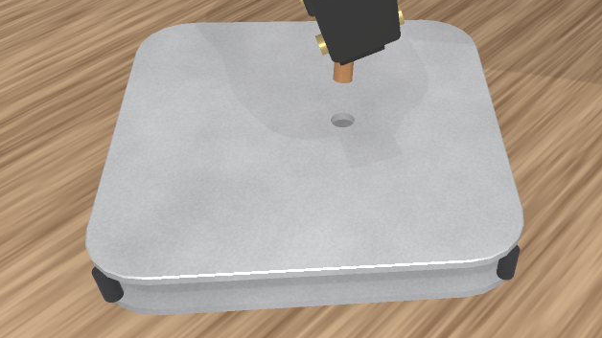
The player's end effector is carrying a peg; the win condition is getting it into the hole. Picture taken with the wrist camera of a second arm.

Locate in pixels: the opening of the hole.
(342, 120)
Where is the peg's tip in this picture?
(342, 79)
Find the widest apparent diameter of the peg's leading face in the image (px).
19
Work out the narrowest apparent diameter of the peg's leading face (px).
8
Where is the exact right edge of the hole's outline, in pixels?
(354, 119)
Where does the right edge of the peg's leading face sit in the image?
(352, 80)
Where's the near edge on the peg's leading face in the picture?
(343, 83)
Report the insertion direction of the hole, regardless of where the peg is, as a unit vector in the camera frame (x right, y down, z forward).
[-0.05, 0.66, 0.75]
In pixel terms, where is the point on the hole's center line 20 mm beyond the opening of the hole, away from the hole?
(340, 64)
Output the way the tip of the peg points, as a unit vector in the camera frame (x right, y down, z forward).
[-0.15, 0.79, 0.59]
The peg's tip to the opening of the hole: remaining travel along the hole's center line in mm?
14.2 mm
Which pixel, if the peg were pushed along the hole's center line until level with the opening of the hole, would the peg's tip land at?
(344, 118)
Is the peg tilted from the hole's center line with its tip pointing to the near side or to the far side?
near side
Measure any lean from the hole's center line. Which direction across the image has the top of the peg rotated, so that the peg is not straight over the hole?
Right
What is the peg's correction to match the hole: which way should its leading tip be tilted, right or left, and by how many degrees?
Right, 6.7 degrees
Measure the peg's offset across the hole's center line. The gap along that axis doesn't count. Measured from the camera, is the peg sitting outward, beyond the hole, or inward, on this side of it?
Outward
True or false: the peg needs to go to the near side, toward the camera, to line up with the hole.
True
